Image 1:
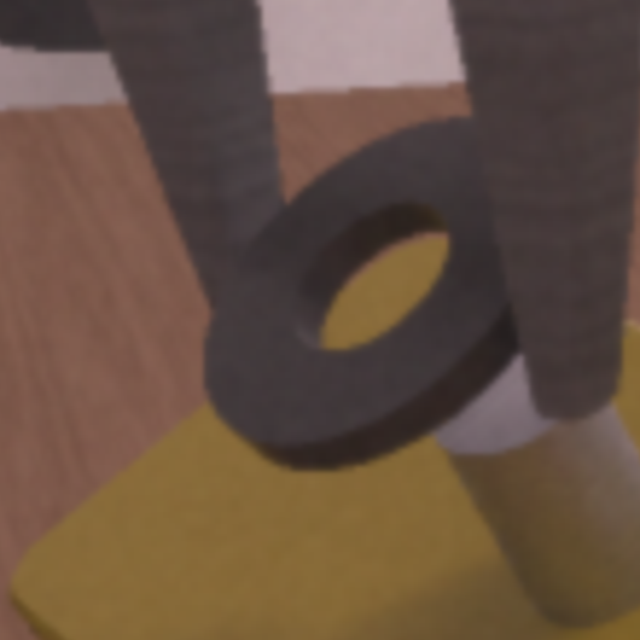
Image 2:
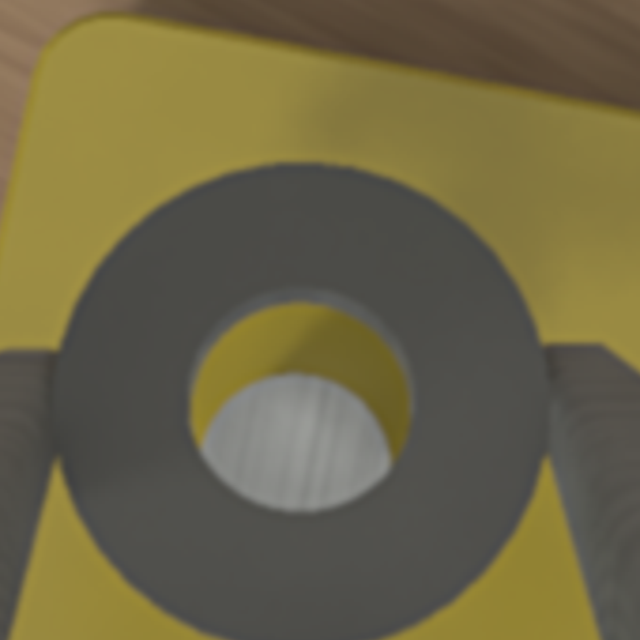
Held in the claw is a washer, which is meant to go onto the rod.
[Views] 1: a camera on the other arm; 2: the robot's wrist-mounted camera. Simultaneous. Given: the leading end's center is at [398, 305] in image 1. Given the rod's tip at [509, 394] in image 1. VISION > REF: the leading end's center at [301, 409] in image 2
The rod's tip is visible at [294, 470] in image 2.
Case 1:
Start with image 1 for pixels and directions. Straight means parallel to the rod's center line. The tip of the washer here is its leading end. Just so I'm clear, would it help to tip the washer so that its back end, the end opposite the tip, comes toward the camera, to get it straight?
No
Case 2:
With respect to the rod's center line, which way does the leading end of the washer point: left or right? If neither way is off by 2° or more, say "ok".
Right
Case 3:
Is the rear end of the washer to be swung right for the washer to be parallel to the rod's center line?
Yes
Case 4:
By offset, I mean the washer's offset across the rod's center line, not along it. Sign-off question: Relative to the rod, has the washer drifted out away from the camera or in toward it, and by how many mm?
In toward the camera, 1.9 mm
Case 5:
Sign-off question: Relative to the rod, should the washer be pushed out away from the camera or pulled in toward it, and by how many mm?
Out away from the camera, 1.9 mm
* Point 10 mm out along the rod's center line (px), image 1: [468, 319]
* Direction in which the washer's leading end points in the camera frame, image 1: [0.51, 0.61, 0.61]
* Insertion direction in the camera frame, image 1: [0.38, 0.75, 0.54]
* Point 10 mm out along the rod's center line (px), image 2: [290, 475]
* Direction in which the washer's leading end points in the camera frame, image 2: [0.00, 0.27, 0.96]
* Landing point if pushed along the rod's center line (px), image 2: [306, 409]
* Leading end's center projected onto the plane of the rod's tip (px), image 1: [468, 429]
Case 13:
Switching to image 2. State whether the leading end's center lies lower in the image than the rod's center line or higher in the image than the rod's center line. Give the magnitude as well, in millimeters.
Higher, 5.4 mm
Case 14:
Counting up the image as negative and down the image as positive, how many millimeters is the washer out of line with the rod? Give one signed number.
-5.4 mm
